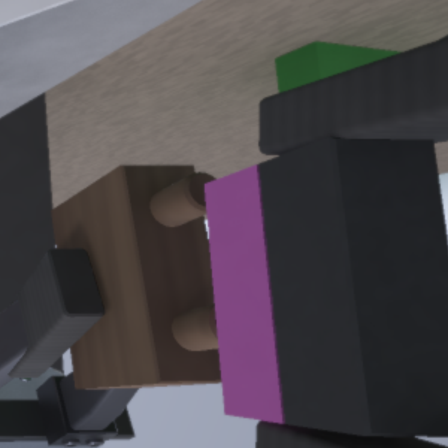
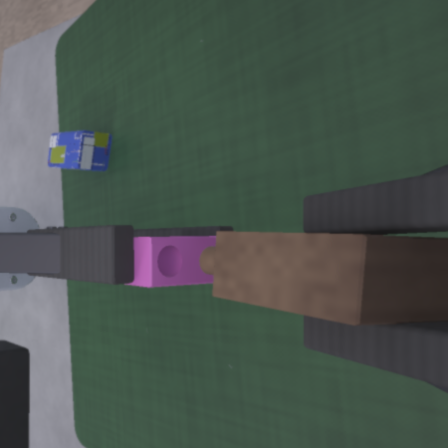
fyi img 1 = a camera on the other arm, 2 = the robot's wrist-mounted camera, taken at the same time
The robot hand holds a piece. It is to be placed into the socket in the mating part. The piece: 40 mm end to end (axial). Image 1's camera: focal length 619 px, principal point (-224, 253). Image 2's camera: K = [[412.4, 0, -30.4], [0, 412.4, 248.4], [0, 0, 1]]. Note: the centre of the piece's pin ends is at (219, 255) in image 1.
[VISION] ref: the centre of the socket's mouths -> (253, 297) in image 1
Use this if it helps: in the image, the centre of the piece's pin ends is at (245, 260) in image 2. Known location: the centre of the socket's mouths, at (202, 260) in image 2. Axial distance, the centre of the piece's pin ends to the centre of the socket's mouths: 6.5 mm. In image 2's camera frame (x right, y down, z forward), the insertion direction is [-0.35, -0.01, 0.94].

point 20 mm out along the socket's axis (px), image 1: (174, 305)
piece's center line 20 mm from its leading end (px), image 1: (146, 278)
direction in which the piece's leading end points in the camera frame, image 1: [0.05, -0.25, -0.97]
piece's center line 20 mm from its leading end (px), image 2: (325, 268)
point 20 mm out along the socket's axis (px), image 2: (277, 263)
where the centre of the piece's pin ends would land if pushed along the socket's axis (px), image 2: (222, 259)
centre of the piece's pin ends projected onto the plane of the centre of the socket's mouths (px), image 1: (247, 249)
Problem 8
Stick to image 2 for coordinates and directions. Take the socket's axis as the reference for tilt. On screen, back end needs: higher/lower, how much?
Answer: Higher, 3°
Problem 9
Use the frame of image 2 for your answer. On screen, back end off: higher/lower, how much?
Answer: Lower, 3°
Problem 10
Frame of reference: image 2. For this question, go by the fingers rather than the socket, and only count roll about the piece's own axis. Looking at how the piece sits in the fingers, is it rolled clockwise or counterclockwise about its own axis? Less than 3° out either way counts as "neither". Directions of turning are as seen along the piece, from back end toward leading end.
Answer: neither
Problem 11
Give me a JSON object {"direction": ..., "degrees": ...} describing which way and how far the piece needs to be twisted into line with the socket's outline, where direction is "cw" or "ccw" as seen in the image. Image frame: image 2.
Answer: {"direction": "ccw", "degrees": 2}
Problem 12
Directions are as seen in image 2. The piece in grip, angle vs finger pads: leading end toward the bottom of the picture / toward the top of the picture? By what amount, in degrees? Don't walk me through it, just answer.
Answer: 4° up
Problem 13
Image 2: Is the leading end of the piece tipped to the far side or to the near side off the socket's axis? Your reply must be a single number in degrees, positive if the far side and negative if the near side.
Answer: 6
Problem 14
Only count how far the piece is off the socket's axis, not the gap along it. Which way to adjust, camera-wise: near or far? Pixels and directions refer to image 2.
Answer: Near.
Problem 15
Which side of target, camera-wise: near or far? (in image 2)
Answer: Far.
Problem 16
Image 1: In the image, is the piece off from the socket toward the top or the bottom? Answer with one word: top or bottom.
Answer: top
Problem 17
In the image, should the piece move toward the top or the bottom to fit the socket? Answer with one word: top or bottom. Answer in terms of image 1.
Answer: bottom
